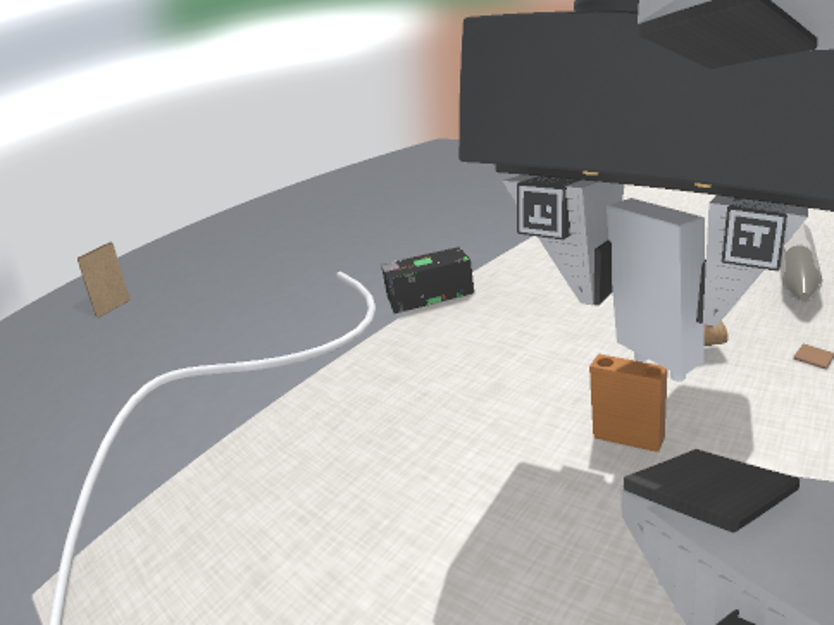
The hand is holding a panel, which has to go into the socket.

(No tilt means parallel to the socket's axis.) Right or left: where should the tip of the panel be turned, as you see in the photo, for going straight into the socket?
left

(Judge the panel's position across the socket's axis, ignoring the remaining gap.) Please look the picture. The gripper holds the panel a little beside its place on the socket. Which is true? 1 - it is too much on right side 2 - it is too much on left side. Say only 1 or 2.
1

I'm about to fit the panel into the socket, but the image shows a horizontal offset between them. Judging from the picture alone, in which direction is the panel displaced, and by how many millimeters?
Right, 11.8 mm.

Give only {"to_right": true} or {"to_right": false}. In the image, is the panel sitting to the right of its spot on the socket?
{"to_right": true}

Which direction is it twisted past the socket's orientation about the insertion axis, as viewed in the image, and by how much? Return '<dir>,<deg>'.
clockwise,29

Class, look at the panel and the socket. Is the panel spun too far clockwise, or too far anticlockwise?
clockwise

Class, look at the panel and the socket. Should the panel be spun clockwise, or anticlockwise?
anticlockwise

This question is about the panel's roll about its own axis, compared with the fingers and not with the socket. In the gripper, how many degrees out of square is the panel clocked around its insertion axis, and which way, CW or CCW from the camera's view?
29° CW

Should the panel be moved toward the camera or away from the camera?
away from the camera

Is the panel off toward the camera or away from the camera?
toward the camera

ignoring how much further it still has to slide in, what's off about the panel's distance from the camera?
it's too close
